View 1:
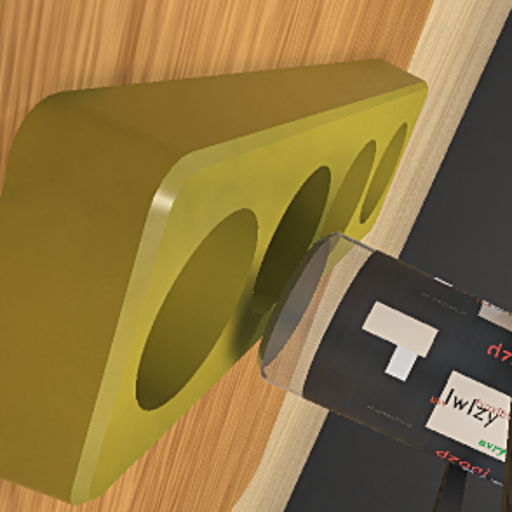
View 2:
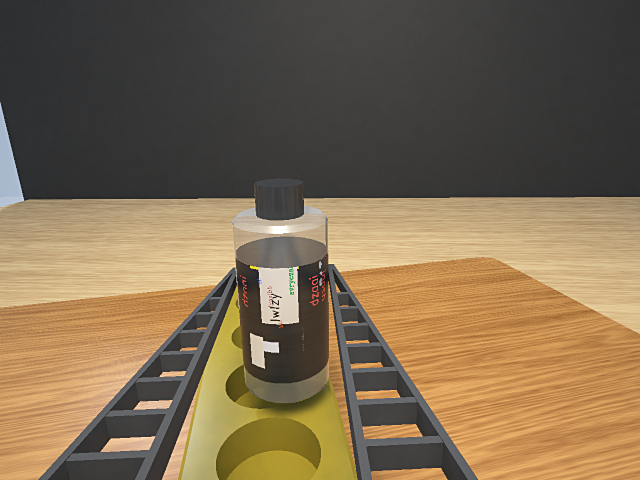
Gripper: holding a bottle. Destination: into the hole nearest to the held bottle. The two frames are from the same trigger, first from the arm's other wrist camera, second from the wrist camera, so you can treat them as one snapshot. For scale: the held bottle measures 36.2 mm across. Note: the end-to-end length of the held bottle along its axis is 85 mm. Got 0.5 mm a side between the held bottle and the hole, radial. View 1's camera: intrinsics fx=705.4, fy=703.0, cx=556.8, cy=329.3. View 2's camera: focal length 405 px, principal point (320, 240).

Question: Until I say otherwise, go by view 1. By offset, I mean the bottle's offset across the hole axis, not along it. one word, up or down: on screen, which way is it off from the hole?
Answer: down

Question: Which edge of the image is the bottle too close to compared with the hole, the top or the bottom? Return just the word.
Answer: bottom

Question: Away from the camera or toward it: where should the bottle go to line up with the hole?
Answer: Away from it
